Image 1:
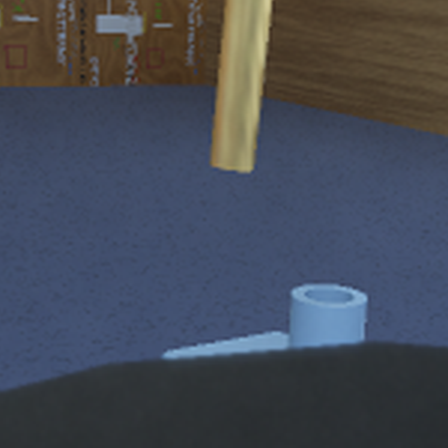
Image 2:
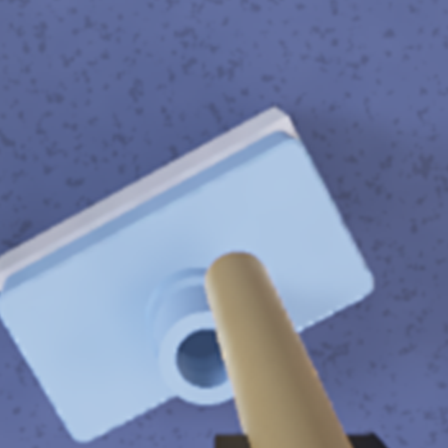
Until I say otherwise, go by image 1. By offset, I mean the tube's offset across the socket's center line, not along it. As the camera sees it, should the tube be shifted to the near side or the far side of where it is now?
the far side

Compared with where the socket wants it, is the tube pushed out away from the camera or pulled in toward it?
Pulled in

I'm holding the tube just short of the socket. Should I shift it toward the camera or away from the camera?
I should shift it away from the camera.

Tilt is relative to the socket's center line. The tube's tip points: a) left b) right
a

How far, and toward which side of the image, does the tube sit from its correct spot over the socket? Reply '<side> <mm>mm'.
left 28.7mm

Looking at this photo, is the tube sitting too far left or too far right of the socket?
It's sitting too far left.
